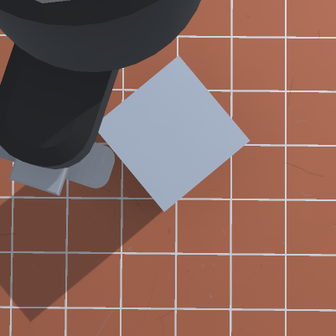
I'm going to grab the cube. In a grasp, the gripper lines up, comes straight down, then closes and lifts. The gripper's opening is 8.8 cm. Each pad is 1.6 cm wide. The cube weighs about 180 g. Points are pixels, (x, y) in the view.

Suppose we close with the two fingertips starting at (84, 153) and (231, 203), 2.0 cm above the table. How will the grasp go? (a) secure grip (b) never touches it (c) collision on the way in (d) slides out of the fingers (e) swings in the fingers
d
